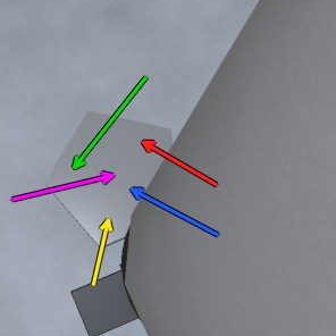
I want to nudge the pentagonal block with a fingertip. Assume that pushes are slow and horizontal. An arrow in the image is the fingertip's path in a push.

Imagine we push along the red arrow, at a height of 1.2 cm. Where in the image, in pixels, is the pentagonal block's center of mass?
(116, 178)

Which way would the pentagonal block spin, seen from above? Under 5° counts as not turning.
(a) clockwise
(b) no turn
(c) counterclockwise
c
